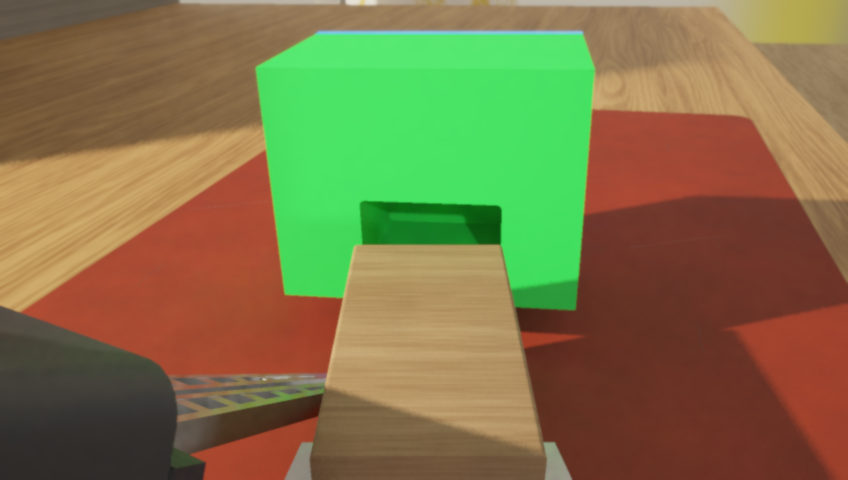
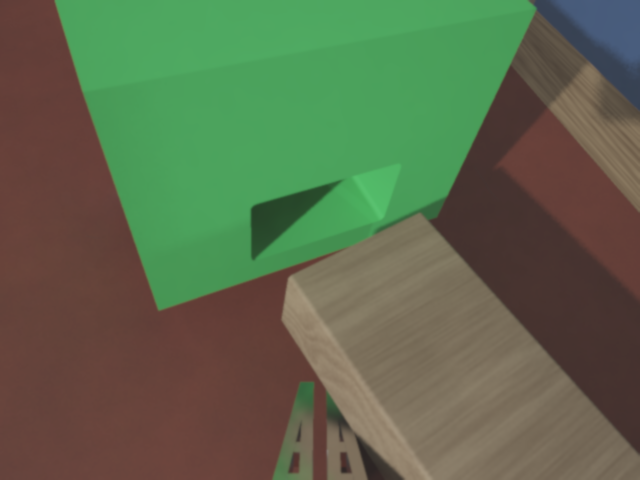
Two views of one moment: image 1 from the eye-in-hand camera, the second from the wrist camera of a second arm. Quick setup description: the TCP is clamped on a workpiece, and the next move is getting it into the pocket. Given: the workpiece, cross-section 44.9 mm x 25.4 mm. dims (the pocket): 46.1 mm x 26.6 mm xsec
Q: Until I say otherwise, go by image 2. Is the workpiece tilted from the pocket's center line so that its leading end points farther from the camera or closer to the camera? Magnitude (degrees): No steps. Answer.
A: Closer, 4°
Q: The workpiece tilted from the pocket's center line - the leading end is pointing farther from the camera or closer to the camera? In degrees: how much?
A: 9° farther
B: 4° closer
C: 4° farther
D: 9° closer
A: B
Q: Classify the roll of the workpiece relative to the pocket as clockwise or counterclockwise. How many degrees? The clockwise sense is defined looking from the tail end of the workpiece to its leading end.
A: Clockwise, 1°
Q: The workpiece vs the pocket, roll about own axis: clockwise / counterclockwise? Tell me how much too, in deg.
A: Clockwise, 1°
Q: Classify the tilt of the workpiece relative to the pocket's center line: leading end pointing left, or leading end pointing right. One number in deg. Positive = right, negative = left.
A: -7
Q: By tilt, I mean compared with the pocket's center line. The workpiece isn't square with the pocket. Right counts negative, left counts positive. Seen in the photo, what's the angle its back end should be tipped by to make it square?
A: 7°
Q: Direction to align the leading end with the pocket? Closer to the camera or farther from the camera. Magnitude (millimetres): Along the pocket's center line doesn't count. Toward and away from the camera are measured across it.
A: Closer, 6.4 mm
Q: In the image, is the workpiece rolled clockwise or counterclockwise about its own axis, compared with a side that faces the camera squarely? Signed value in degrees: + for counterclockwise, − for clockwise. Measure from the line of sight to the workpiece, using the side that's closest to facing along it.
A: -28
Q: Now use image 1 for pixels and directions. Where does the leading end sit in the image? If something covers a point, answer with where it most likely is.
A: x=428, y=281
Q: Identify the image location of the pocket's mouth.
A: x=430, y=240
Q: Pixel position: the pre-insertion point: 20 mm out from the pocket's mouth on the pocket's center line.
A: x=421, y=268
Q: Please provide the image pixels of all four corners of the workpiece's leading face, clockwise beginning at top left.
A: x=353, y=244, x=502, y=244, x=498, y=316, x=357, y=316
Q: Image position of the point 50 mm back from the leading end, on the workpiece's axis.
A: x=428, y=383
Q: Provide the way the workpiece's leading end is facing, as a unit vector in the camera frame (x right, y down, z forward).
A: [0.00, -0.45, 0.89]
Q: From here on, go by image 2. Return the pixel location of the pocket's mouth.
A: x=325, y=213
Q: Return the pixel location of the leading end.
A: x=351, y=266
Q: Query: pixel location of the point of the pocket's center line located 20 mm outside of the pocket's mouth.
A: x=356, y=267
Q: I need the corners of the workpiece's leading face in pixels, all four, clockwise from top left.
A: x=288, y=276, x=422, y=211, x=399, y=259, x=281, y=321
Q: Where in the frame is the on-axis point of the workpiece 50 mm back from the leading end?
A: x=468, y=419
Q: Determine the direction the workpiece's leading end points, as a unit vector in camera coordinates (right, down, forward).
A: [-0.55, -0.72, 0.42]
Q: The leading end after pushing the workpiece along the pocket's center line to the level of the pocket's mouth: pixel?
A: x=327, y=224
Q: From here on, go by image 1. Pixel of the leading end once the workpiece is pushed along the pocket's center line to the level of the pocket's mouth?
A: x=435, y=258
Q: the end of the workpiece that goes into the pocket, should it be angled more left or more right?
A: right
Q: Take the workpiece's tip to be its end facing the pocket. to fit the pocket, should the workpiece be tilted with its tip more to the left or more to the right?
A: right
